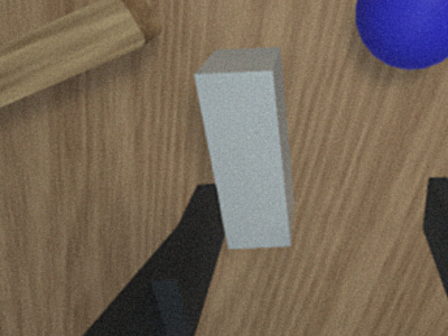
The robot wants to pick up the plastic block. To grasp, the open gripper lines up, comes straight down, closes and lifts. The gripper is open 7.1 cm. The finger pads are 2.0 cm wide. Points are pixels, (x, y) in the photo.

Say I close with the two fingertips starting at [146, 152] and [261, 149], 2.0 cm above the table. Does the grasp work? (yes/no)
no
